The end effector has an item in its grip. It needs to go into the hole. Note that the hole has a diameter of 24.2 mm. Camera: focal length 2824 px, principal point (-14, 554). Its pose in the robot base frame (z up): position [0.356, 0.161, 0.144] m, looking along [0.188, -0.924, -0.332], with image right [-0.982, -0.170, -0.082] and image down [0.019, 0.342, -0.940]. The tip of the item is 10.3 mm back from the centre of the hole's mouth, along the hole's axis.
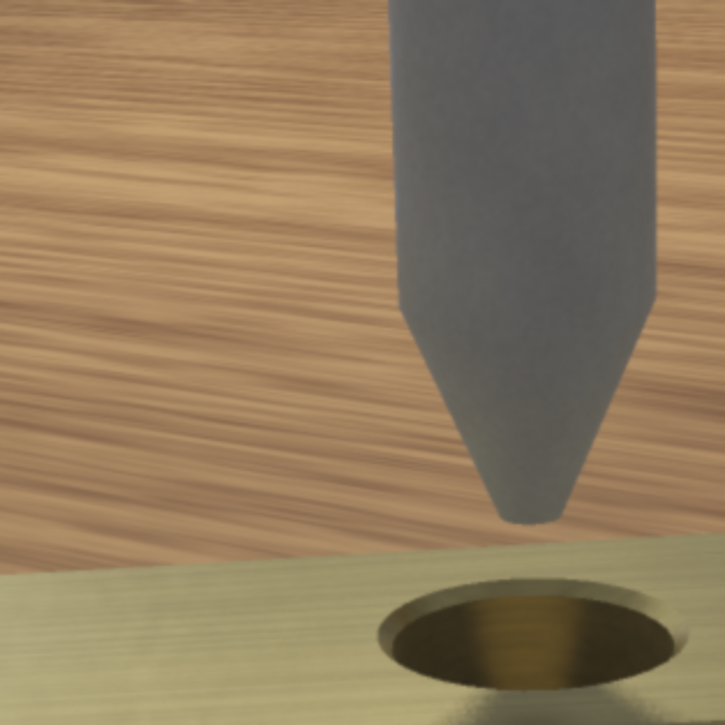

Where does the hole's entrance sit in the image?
(531, 631)
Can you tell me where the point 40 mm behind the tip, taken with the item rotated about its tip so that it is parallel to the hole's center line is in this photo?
(521, 49)
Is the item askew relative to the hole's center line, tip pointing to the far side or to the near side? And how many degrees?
0°
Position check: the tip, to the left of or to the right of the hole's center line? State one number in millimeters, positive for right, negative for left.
0.1
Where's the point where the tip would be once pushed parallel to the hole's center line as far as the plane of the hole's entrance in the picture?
(532, 626)
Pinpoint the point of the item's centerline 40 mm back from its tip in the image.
(521, 49)
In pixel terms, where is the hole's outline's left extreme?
(391, 633)
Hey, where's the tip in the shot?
(530, 514)
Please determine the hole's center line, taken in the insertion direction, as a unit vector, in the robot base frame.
[0.00, 0.00, -1.00]
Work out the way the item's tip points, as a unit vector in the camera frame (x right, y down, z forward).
[0.08, 0.94, 0.33]
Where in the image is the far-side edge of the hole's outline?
(530, 582)
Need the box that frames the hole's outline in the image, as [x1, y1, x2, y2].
[391, 582, 674, 685]
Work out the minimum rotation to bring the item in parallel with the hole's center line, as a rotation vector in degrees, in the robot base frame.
[0, 0, 0]
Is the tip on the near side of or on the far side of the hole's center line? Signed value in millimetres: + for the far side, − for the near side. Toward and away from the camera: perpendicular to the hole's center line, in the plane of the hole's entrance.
1.3
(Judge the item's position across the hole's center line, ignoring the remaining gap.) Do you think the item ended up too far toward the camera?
No
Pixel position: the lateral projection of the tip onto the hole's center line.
(529, 519)
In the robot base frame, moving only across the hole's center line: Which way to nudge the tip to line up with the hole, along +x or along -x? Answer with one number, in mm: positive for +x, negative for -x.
0.1
